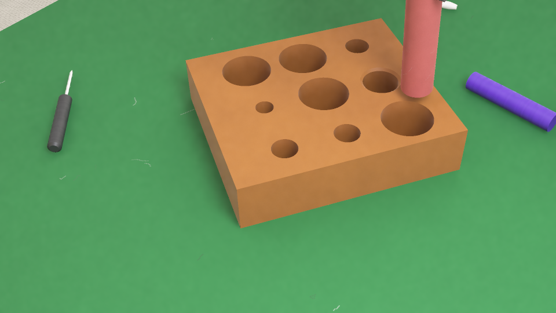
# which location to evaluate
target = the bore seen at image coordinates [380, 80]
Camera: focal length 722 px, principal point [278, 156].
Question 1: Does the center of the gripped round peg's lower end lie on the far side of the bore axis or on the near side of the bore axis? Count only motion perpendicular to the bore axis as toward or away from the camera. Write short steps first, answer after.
Bottom at [416, 88], bore at [380, 80]
Gap along the axis ≈ 7.5 mm
Pushed straight in, it lands at [415, 95]
Its miss has a component of 12.4 px to the near side
Scale that way ≈ 0.8 px/mm
Offset = 12.4 / 0.8 = 15.5 mm
Final answer: Near side
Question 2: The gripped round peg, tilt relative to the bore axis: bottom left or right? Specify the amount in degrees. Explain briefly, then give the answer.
Bottom at [416, 88]
50 mm back along its center line: [420, 37]
If it were straight, that would be at [424, 34]
The difference has a component of 2.9 px left
At about 1.41 px/mm, that's 2.9 / 1.41 = 2.1 mm
Its top leans asin(2.1 / 50) = 2° that way, so its bottom points right
Final answer: 2° right
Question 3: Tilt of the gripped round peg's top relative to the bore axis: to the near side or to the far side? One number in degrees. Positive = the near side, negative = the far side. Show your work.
If it were straight, the gripped round peg would be seen about 51° from end-on
It's seen about 47° from end-on
Its top leans 51 - 47 = 4° to the near side, so its bottom points to the far side
Final answer: 4
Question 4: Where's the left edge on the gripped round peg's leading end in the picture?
[403, 87]
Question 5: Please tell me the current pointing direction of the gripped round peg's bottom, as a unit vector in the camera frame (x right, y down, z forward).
[0.08, 0.66, 0.74]
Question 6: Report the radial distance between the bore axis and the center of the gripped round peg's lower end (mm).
32.4
